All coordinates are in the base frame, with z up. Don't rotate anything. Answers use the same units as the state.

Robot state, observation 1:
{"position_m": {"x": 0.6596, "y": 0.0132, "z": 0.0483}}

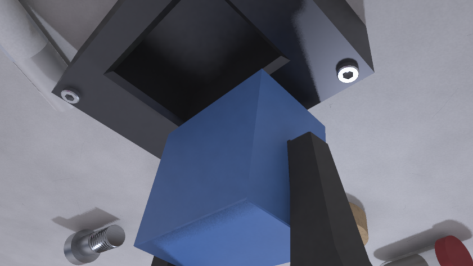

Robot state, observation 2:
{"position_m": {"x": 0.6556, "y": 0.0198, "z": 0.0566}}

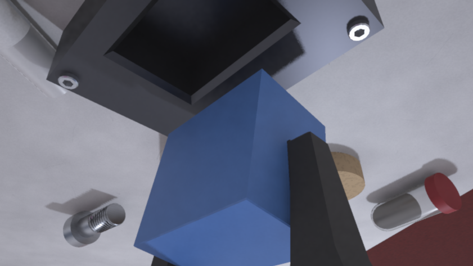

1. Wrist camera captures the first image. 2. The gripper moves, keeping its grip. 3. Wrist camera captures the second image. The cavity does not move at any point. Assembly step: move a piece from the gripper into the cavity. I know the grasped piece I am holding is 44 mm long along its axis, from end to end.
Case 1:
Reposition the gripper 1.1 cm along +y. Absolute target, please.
{"x": 0.6556, "y": 0.0308, "z": 0.0566}

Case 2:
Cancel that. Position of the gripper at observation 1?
{"x": 0.6596, "y": 0.0132, "z": 0.0483}
